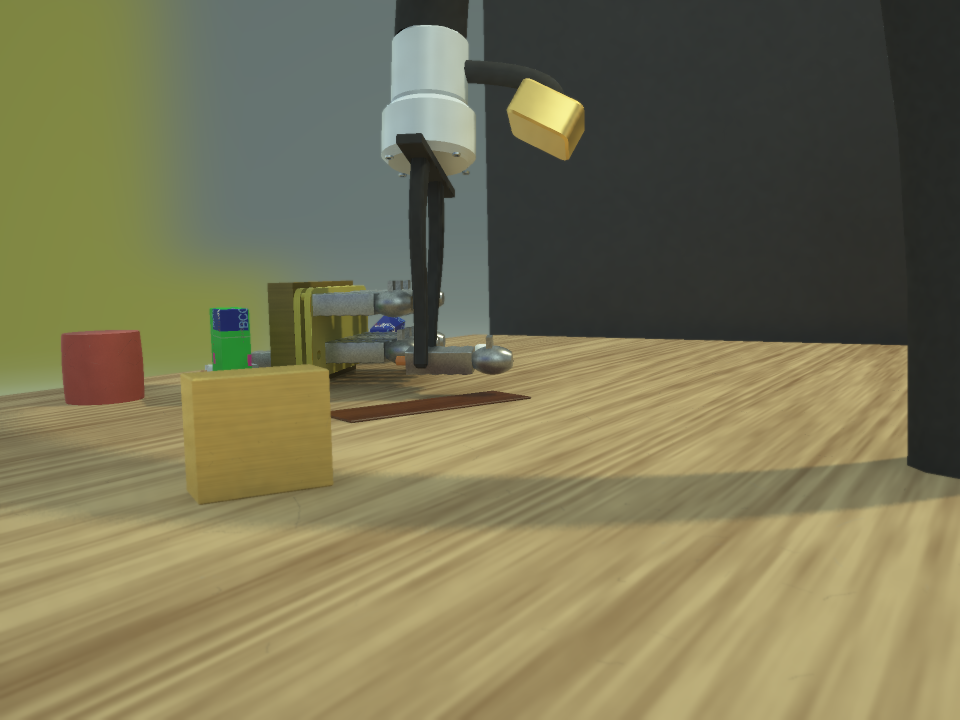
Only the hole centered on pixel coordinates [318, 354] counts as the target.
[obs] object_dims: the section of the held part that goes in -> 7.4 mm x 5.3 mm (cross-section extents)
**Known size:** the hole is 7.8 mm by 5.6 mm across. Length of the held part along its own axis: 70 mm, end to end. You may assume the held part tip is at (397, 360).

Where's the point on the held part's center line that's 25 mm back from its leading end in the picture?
(437, 360)

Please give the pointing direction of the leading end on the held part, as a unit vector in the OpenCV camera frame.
[-0.99, 0.01, 0.15]

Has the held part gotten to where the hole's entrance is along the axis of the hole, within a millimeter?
No

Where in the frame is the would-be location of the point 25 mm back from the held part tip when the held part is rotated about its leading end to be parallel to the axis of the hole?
(437, 360)

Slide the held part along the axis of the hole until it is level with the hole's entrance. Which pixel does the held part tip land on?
(302, 361)

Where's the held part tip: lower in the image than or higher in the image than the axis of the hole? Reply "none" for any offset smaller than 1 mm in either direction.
Lower

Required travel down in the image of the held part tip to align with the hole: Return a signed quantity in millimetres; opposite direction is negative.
-3.9

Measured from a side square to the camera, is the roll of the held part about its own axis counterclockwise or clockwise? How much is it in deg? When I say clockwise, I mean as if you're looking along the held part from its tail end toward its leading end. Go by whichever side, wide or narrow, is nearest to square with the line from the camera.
Hard to tell from this view: probably between 1.0 degrees counterclockwise and 39.0 degrees counterclockwise. A closer look or another angle would help.

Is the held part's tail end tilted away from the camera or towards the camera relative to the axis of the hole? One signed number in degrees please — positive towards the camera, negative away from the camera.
0.0

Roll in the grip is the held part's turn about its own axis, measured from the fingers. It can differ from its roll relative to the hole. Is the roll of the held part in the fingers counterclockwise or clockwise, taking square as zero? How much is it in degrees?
Hard to tell from this view: somewhere between 2.0 degrees clockwise and 37.0 degrees counterclockwise. I'd look again from closer, or from another side.

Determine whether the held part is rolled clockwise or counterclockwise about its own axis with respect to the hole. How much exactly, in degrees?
Unclear from this view: probably between 2.0 degrees counterclockwise and 40.0 degrees counterclockwise. A closer look or another angle would help.

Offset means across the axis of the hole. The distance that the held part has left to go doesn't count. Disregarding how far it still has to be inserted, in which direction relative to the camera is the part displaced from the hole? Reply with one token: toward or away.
toward

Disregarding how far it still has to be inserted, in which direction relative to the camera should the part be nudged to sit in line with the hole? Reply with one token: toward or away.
away
